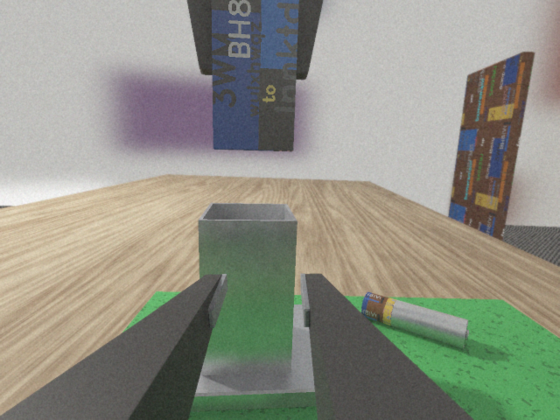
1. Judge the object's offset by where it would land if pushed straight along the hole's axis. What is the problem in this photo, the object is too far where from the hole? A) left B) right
B
